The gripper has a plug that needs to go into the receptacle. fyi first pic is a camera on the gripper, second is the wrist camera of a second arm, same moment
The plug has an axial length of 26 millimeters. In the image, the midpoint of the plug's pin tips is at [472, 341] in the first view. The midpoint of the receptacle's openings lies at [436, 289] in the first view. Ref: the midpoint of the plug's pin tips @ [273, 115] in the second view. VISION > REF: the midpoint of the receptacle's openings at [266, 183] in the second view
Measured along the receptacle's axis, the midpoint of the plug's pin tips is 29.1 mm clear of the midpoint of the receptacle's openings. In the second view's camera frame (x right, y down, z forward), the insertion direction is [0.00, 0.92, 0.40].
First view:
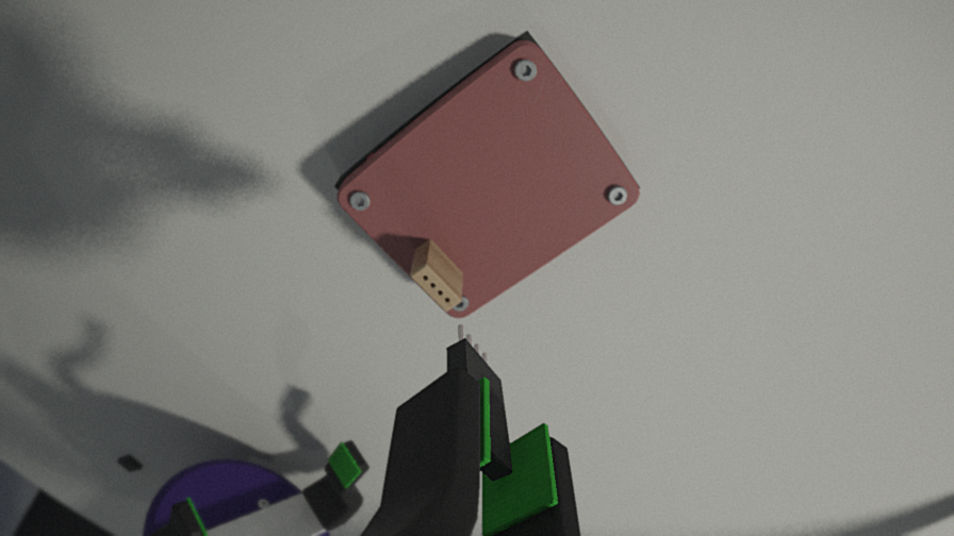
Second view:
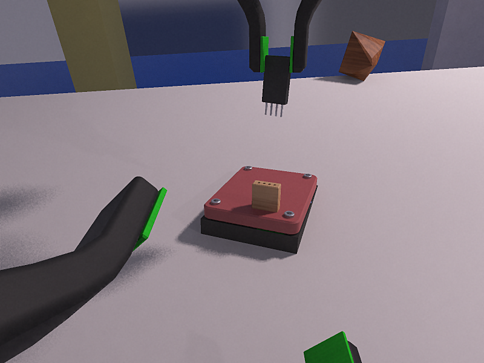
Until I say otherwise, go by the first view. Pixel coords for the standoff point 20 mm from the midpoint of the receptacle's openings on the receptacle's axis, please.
[429, 344]
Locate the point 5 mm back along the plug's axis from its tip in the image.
[474, 360]
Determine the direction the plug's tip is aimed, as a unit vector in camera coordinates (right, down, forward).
[-0.06, -0.51, 0.86]
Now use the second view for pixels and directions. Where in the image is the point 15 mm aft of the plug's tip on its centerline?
[276, 81]
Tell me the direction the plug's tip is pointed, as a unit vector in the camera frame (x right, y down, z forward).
[-0.05, 0.92, 0.39]
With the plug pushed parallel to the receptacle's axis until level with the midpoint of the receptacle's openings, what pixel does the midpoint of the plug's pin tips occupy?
[271, 174]
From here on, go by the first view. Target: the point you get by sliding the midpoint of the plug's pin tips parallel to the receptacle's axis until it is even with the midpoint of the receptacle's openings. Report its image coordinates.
[473, 258]
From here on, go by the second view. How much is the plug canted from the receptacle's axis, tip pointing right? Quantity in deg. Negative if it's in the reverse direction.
-3.1
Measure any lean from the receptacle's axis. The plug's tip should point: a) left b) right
b
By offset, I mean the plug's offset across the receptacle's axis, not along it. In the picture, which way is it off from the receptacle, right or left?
right
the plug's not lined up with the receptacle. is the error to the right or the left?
to the right
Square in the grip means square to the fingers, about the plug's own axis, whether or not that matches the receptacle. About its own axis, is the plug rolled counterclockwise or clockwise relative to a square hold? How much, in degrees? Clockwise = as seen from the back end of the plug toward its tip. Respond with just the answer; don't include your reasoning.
11.9 degrees clockwise
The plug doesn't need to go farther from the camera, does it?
No, it doesn't.
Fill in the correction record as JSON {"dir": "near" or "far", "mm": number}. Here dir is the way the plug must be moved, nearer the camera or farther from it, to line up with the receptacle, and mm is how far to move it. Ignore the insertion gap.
{"dir": "near", "mm": 11}
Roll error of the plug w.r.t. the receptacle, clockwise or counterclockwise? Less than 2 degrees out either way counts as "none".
clockwise
